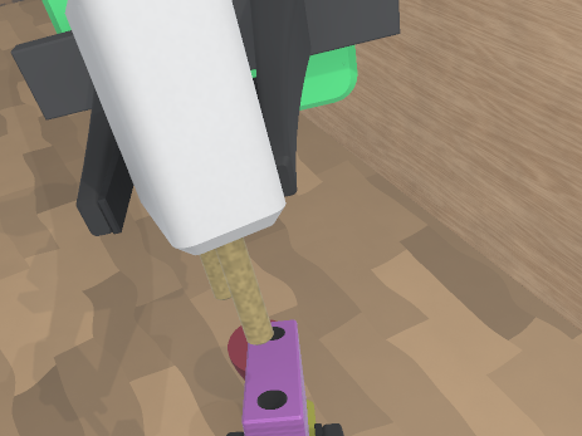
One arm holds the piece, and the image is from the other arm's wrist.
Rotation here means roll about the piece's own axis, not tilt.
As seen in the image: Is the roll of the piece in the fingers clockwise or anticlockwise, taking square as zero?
anticlockwise
